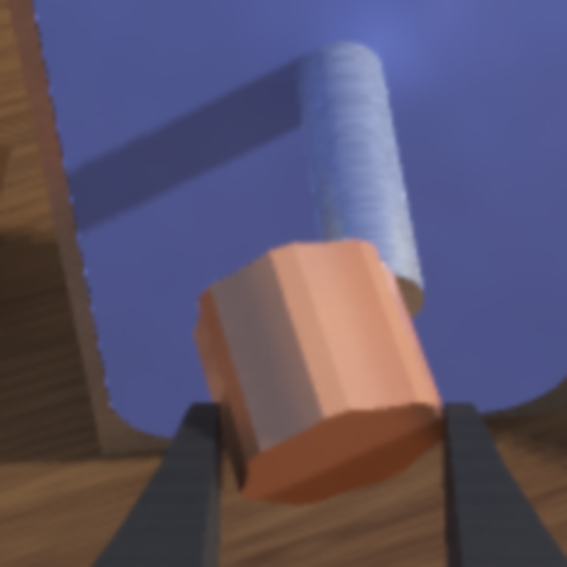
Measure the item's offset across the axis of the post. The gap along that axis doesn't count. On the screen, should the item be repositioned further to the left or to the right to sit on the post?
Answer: It should be repositioned further to the right.
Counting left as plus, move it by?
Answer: -7.1 mm
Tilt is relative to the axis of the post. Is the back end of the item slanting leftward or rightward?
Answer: It slants rightward.
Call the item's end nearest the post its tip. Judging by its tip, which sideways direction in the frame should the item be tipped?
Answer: Right
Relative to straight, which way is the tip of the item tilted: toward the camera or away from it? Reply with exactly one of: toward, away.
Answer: toward
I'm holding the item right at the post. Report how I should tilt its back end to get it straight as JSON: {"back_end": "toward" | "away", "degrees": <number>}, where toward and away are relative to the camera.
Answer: {"back_end": "toward", "degrees": 10}
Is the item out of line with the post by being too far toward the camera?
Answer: Yes
